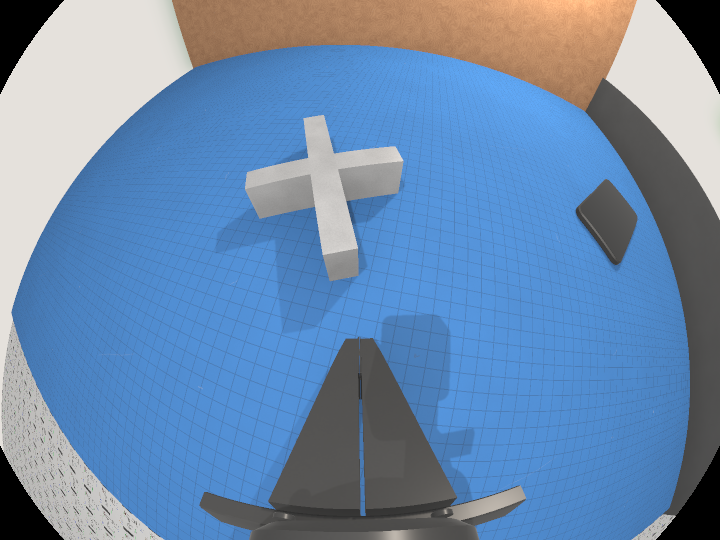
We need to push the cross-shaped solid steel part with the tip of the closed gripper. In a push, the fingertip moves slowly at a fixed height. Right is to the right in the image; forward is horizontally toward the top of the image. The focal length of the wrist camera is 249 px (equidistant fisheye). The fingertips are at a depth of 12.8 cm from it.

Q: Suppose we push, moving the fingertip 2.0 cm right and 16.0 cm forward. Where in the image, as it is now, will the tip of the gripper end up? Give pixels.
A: (383, 153)

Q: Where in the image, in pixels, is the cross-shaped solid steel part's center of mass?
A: (325, 180)

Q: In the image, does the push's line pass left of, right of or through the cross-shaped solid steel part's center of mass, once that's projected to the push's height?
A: Right of it

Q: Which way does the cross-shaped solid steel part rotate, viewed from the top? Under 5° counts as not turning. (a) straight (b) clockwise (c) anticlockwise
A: c
